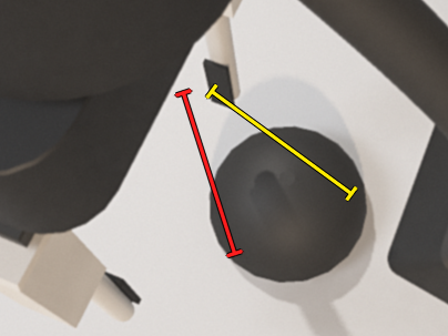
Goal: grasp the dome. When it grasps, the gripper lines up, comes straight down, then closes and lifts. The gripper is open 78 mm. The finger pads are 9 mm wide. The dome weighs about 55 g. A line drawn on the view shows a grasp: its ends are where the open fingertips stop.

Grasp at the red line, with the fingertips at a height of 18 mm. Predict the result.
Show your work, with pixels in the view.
Open fingertips: [183, 92] and [234, 253]
Way in: clear.
The fingers overlap it by 7 mm from their tips.
They only catch its edge, so the first finger pushes it aside.
Answer: A finger catches its edge, and pushes it aside.
